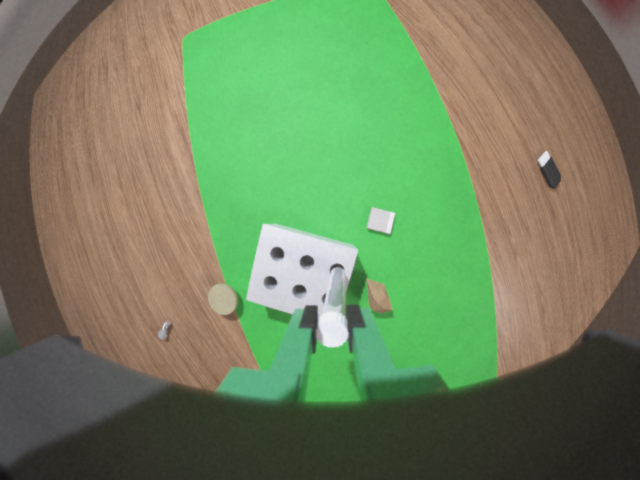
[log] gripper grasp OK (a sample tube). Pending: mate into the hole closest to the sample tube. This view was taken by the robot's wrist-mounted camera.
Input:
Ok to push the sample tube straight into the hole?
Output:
No. Swing the sample tube's back end 3.3 degrees right and 6.1 degrees toward the top of the picture, pivoting on its tip. Move the sample tube 0.5 mm left and 1.2 mm toward the top of the picture. Then push it straight in.
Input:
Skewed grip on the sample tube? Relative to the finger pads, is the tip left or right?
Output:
right
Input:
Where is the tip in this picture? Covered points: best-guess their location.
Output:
(338, 274)
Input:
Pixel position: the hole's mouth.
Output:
(337, 270)
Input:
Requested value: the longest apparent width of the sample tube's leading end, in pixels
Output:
13 px
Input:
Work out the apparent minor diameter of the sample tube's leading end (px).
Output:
13 px
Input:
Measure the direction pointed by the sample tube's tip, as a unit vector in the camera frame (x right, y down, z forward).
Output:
[0.07, -0.15, 0.99]
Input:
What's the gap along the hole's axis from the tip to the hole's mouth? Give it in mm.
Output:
Can't tell exactly from nearly end-on: roughly 1 to 23 mm. A side view would help.
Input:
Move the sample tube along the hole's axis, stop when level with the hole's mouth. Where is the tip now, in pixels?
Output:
(337, 272)
